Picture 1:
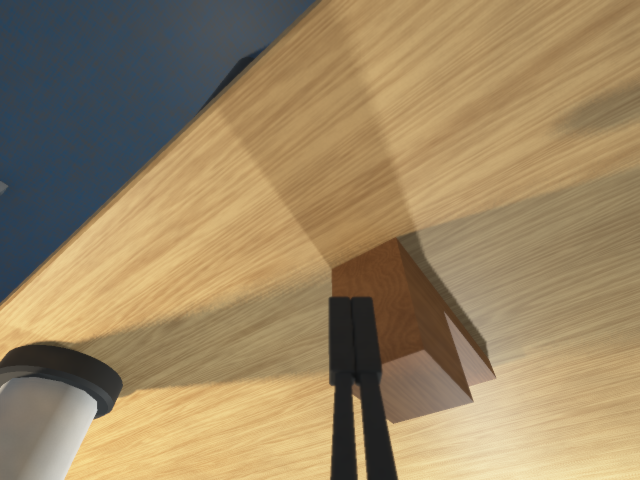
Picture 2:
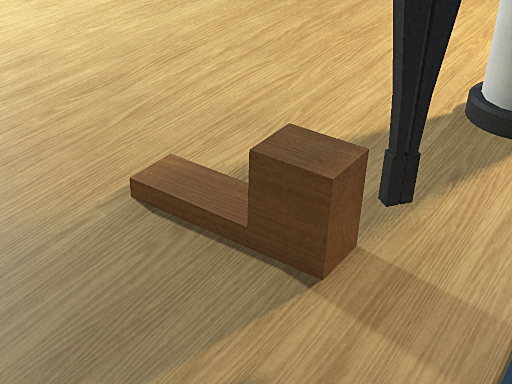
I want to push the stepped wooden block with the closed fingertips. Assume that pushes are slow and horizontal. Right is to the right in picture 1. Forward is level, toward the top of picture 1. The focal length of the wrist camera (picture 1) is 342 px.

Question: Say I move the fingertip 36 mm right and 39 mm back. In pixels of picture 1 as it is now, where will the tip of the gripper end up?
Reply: (425, 360)

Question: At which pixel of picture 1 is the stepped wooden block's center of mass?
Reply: (410, 335)

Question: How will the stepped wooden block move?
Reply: It slides, and turns clockwise by about 10° (seen from above).

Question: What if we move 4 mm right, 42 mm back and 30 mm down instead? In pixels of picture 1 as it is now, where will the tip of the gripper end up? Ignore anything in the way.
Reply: (350, 309)

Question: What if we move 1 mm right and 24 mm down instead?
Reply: (349, 260)

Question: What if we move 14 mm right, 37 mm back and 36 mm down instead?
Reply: (367, 296)

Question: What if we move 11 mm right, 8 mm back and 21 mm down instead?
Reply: (370, 278)
